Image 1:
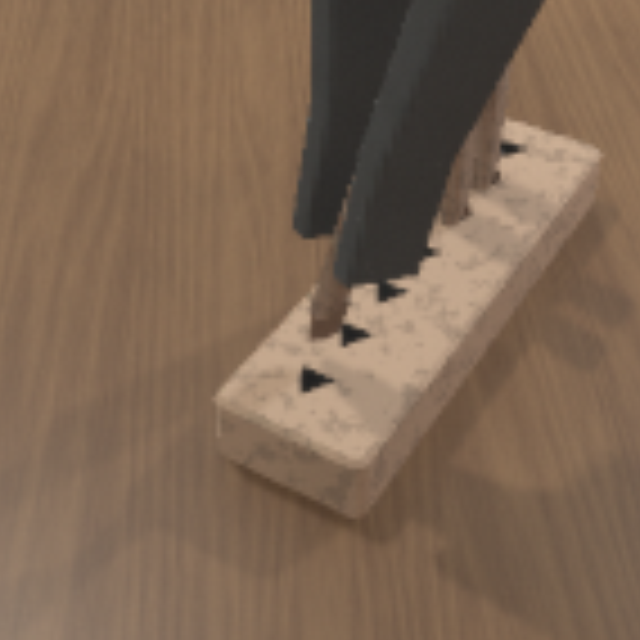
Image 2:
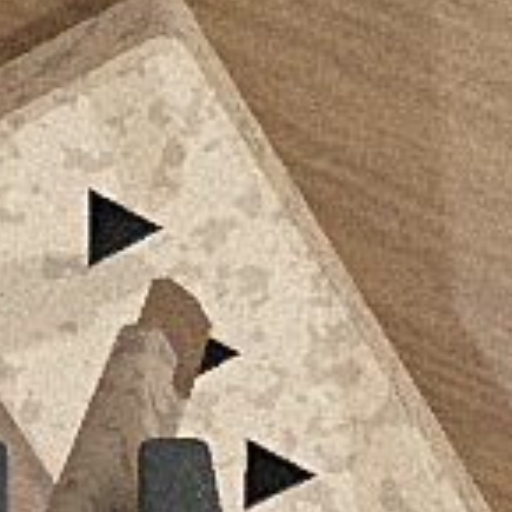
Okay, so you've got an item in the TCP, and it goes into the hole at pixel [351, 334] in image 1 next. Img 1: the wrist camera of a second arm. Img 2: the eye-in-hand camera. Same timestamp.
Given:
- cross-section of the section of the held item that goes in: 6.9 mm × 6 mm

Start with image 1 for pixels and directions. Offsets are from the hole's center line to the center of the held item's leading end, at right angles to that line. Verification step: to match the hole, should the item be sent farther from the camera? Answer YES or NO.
YES

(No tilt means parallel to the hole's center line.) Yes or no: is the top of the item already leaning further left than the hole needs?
no

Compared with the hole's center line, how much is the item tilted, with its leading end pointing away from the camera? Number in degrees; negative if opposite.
9

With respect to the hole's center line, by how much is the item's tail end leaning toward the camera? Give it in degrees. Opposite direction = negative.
9

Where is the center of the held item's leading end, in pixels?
[316, 336]

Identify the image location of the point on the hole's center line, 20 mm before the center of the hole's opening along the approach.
[353, 260]

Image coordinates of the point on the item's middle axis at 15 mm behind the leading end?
[333, 290]

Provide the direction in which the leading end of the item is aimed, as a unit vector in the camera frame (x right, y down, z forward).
[-0.20, 0.67, 0.72]

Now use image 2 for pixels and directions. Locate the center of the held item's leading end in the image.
[177, 293]

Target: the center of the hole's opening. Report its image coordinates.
[192, 353]

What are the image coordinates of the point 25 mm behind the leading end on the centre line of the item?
[113, 481]

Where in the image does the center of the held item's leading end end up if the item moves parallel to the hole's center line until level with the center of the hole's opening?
[175, 266]

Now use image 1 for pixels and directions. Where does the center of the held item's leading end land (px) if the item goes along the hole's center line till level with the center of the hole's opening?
[316, 354]
